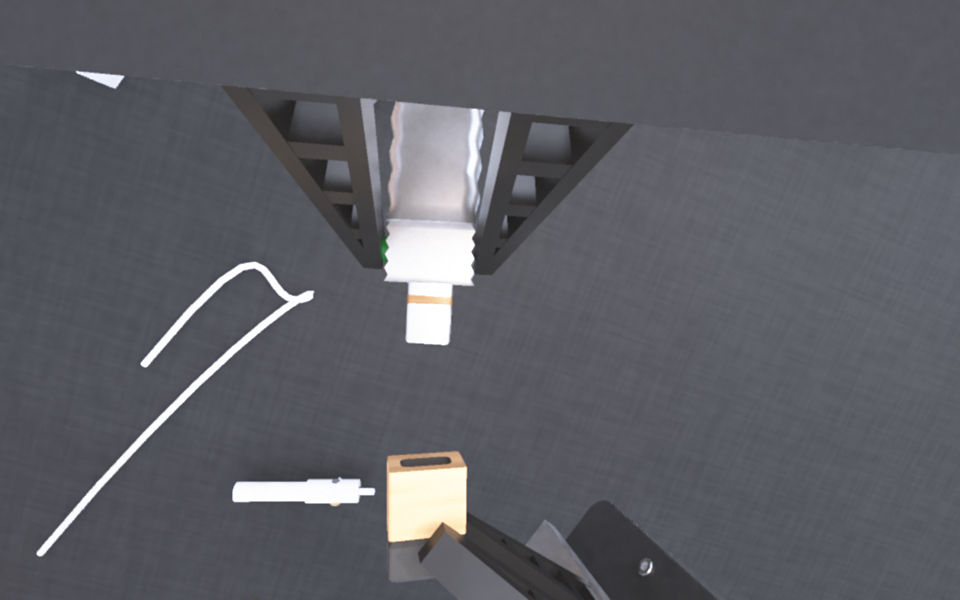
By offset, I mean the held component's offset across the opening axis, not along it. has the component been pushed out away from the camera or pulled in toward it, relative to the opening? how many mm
pushed out away from the camera, 3.8 mm
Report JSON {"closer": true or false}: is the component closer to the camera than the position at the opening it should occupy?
{"closer": false}
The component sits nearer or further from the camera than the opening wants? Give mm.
Further, 3.8 mm.
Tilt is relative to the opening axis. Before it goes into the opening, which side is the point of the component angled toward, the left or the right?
It's angled toward the left.
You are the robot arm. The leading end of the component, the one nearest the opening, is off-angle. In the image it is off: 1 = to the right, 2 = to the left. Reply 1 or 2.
2
